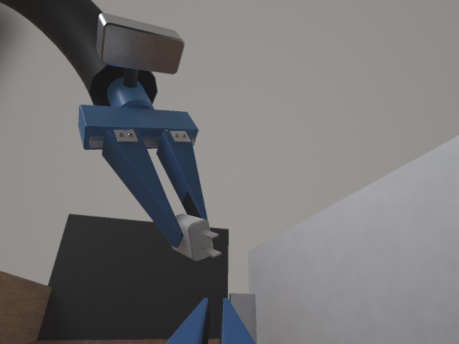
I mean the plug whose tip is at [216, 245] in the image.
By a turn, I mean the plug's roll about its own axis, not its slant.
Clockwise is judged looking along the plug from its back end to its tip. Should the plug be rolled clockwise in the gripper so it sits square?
no
